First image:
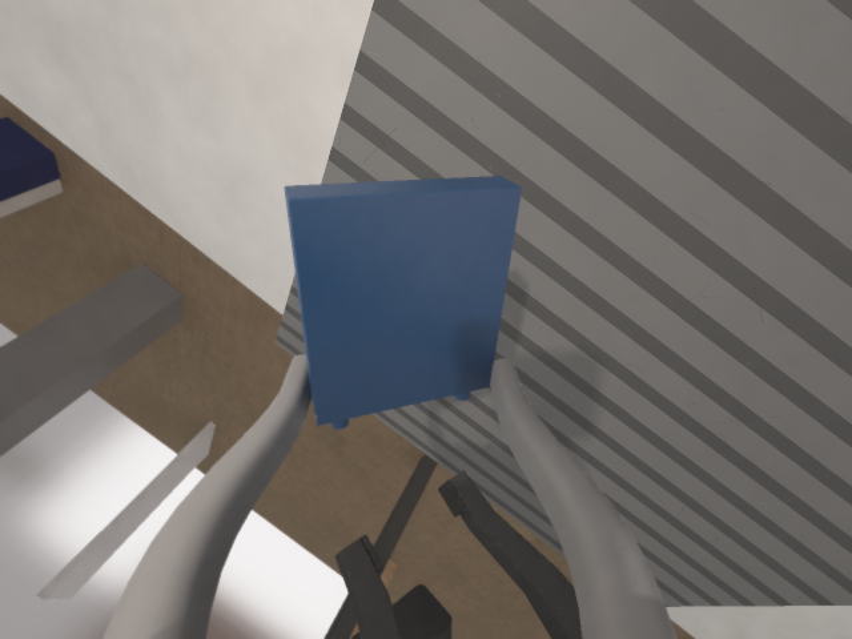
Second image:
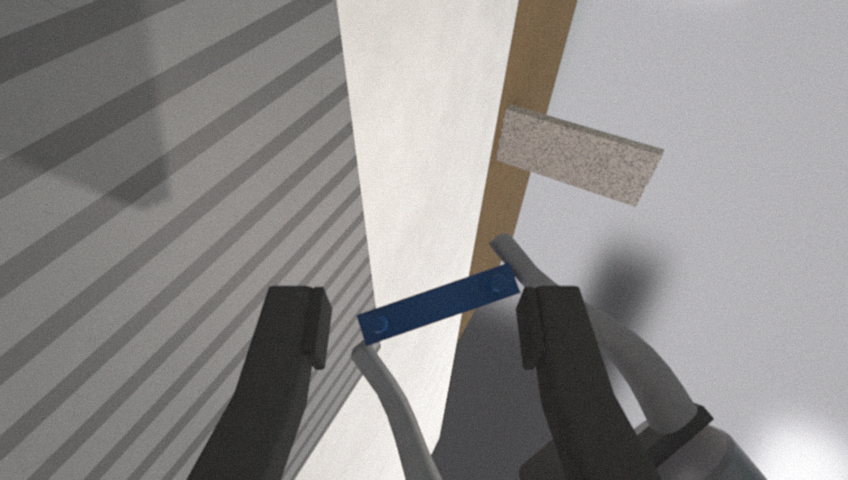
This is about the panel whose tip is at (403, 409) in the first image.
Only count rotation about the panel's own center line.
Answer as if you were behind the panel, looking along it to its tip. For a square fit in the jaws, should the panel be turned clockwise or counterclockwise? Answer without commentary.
clockwise

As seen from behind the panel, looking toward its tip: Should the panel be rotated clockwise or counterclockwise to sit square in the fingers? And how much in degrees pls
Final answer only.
clockwise, 19°

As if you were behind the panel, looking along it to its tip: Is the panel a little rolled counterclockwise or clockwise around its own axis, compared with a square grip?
counterclockwise

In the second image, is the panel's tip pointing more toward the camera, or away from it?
toward
